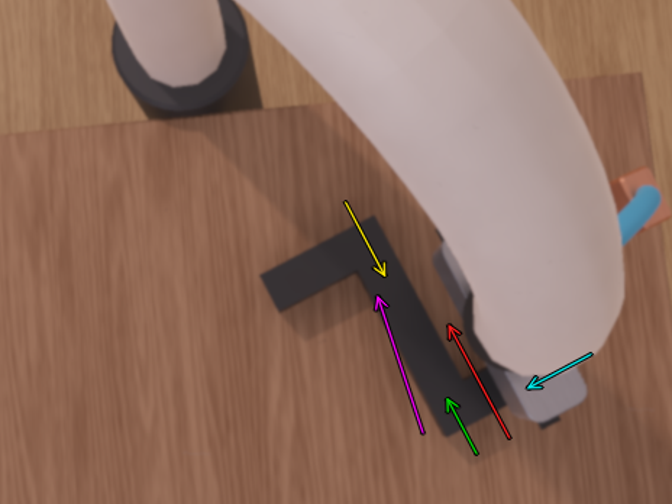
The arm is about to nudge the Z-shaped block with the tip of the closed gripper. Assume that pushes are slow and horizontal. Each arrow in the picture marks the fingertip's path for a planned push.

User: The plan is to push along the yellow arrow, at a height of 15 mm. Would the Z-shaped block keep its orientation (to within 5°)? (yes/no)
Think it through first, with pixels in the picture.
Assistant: The push goes from [345, 202] to [384, 275].
In the picture, it goes mostly down.
The center of mass is at [408, 326].
The push's line passes through the center of mass.
Pushing down, through the center of mass, slides it with almost no turn.
Answer: yes
